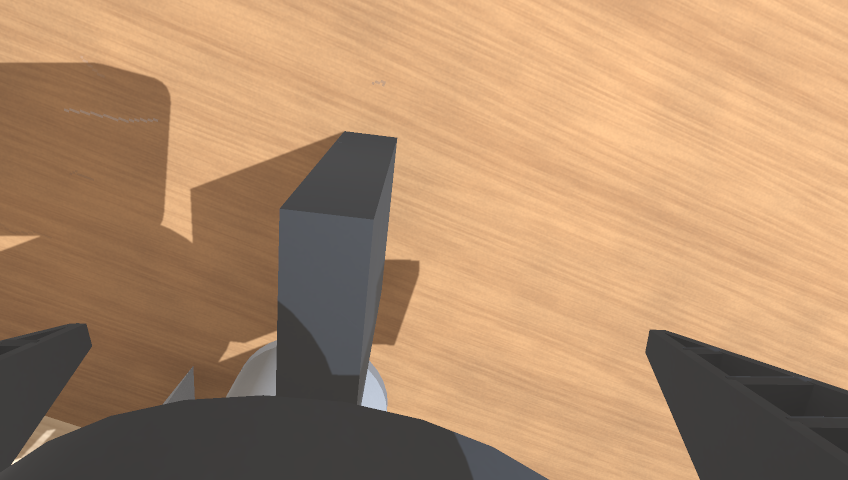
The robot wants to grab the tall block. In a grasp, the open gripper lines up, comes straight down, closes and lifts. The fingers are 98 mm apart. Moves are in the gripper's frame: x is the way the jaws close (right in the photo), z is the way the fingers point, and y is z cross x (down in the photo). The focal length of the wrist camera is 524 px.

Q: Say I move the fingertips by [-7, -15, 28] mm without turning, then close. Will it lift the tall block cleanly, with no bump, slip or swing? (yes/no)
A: yes

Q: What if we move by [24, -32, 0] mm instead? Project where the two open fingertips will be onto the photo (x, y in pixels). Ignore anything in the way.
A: [199, 155] and [841, 162]

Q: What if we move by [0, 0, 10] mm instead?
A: [121, 305] and [626, 311]

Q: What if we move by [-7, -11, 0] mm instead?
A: [35, 276] and [619, 282]

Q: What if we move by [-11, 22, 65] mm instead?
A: [195, 281] and [516, 285]

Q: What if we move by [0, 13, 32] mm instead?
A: [181, 310] and [586, 315]

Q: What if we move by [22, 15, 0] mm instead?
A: [223, 406] and [750, 412]
